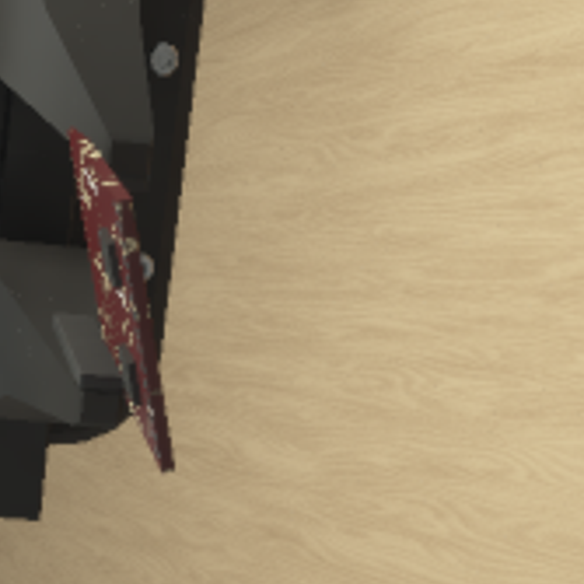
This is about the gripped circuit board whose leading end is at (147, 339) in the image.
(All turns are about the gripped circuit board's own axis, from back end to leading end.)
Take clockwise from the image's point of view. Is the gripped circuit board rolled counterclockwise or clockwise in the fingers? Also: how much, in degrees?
16° counterclockwise
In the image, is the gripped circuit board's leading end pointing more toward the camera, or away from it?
Toward
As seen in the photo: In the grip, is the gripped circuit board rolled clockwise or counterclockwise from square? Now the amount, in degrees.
16° counterclockwise
